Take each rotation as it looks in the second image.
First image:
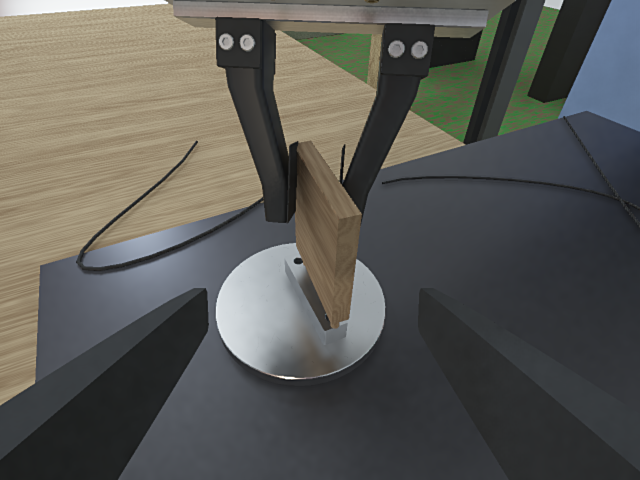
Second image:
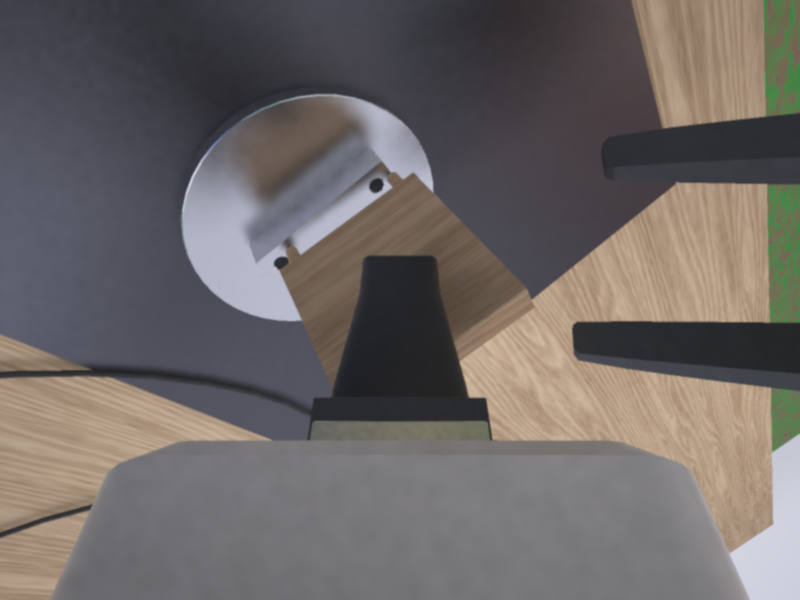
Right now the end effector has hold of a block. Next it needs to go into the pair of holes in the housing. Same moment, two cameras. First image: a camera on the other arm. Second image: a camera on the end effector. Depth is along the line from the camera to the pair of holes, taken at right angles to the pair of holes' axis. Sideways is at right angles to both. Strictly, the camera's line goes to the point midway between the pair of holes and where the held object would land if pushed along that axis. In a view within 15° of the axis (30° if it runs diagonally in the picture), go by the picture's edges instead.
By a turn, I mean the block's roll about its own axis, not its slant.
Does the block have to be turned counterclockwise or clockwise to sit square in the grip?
clockwise
